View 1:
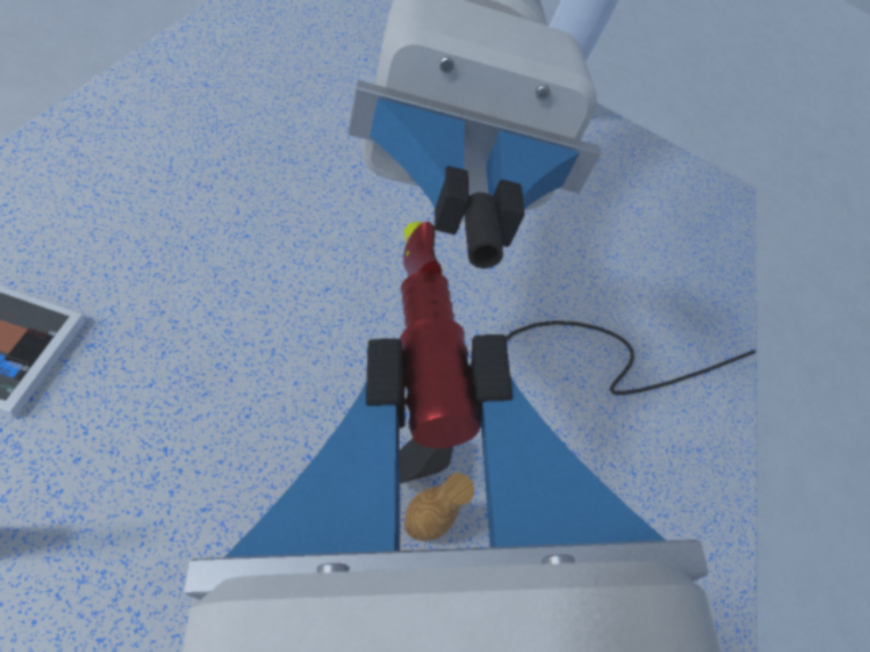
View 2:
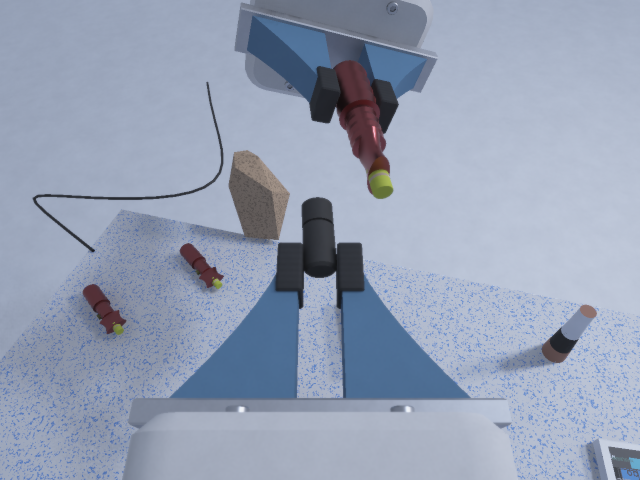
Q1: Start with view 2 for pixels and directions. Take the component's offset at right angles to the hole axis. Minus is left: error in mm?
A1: 21.9 mm
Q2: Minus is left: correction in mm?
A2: -21.9 mm
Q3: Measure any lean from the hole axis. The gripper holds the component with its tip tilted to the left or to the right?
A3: The tip is tilted to the right.
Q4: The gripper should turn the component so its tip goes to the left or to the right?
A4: So the tip goes to the left.
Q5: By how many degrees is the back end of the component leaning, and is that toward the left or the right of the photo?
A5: 6°, toward the left.
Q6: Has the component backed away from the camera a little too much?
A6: No
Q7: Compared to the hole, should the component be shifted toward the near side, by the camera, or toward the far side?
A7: Toward the far side, 2.1 mm.
